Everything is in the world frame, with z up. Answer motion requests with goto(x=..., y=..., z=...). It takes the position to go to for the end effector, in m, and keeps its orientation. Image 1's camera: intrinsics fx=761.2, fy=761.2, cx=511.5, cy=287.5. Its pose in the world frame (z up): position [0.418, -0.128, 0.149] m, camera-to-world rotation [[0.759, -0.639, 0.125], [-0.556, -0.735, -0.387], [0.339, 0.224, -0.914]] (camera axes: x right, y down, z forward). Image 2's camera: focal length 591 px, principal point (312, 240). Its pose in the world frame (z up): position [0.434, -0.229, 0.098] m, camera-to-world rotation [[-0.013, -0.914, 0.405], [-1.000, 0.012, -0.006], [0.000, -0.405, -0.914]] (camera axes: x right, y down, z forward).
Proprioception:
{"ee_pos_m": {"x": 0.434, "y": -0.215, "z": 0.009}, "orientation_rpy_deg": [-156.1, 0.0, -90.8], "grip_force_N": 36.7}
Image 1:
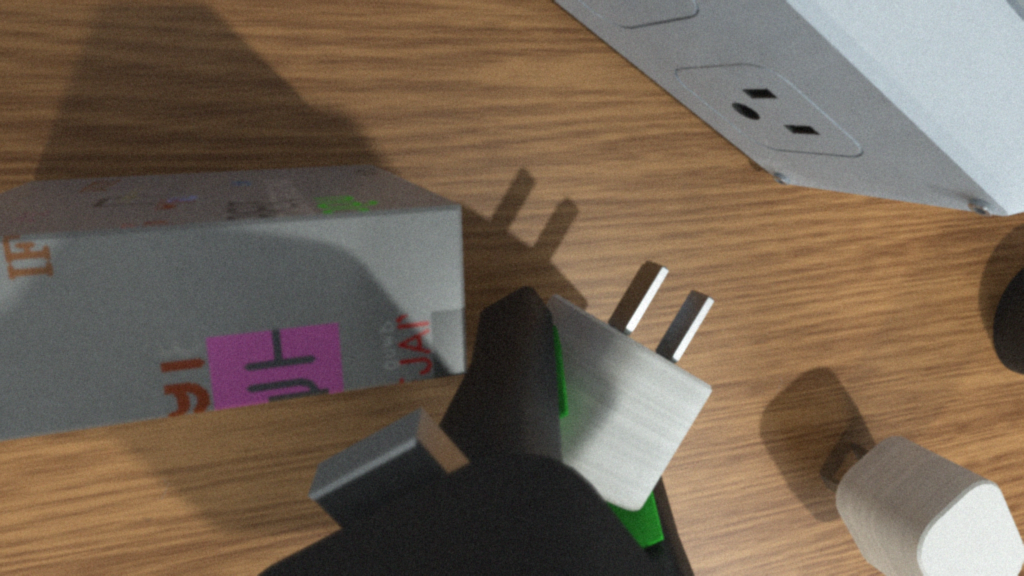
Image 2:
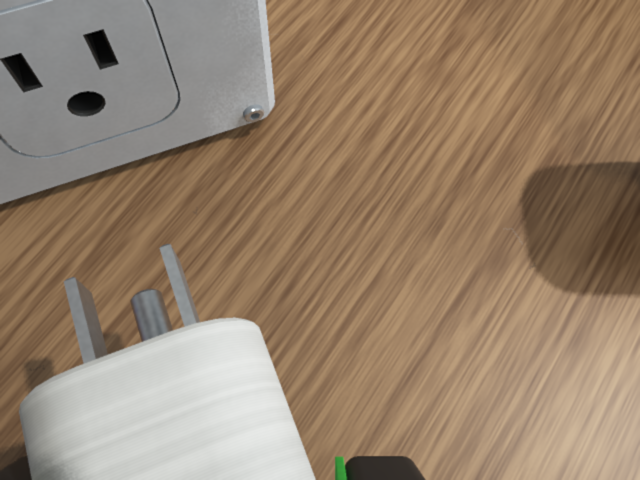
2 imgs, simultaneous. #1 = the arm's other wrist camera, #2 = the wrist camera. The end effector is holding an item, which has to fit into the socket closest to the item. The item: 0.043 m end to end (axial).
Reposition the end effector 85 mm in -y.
goto(x=0.434, y=-0.300, z=0.009)
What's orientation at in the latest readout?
[-156.1, 0.0, -90.8]
